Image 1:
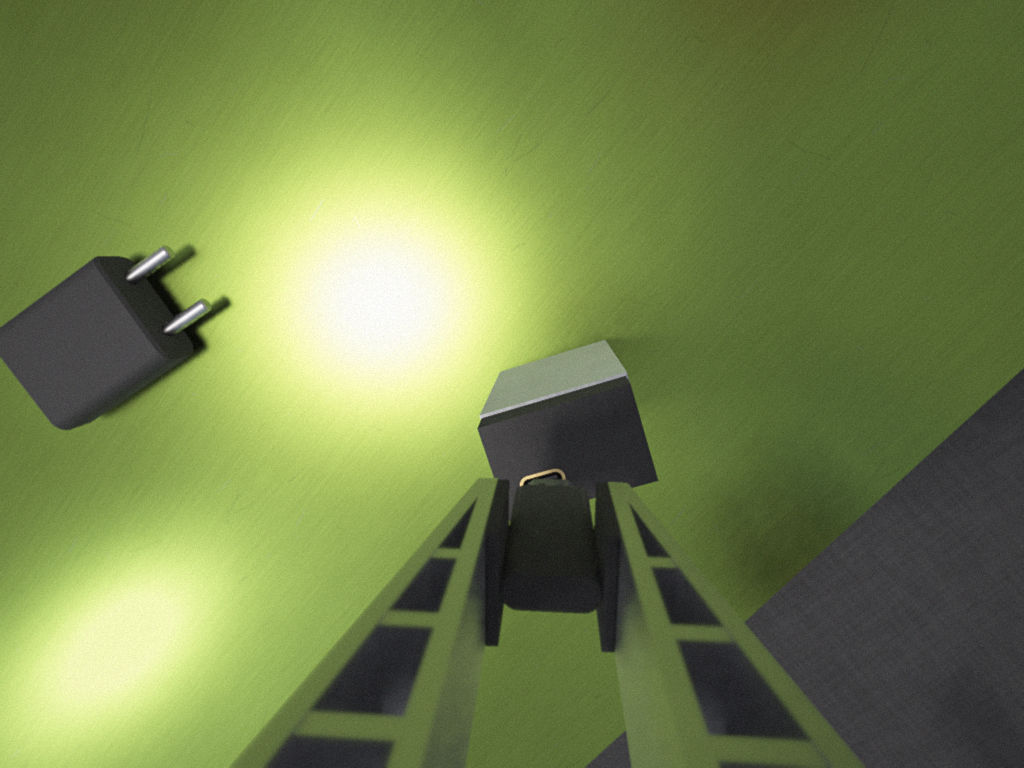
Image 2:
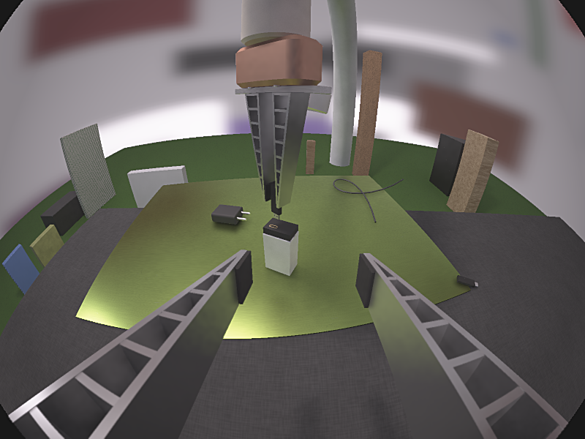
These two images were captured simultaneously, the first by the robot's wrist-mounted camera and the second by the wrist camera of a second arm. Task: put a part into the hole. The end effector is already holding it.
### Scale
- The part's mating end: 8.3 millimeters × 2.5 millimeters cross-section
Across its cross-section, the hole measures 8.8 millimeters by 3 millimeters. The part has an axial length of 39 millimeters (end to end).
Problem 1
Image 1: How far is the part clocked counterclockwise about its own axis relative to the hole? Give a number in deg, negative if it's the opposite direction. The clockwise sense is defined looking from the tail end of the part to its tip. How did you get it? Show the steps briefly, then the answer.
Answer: Across its tip, its midline runs from [530, 484] to [572, 485]
Matched to the hole, that would run from [531, 490] to [571, 479]
So it's rolled about 18° clockwise
Answer: -18
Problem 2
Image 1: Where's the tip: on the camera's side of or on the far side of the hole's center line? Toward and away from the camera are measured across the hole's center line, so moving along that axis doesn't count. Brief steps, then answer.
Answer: Image 1: tip at [551, 484], hole at [542, 481]
Image 2: tip at [276, 217], hole at [273, 226]
Let g be the gap along the axis, d the offset away from image 1's camera, and s the offset to the right in image 1
s ≈ 1.8 mm
In image 1 it looks 0.5 mm out along the axis: 0.36 g + 0.93 d - 0.02 s = 0.5
In image 2 it looks 9.2 mm out along the axis: 0.81 g - 0.38 d - 0.44 s = 9.2
Solving: g = 10.7 mm, d = -3.6 mm
Answer: camera's side
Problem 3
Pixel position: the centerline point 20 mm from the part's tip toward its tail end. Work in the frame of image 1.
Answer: [551, 529]
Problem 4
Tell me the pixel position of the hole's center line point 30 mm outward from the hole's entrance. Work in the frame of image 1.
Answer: [539, 547]
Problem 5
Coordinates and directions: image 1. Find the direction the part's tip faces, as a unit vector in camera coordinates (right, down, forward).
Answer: [0.07, -0.20, 0.98]
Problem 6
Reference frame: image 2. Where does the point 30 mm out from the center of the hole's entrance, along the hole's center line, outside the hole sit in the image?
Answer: [272, 203]
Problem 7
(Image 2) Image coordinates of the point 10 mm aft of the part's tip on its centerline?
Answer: [276, 210]
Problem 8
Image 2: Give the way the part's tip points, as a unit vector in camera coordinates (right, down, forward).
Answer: [-0.01, 0.83, 0.55]
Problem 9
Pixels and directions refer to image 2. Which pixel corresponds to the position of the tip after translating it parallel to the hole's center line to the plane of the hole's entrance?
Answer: [276, 225]
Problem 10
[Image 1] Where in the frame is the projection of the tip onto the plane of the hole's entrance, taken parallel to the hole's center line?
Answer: [551, 466]
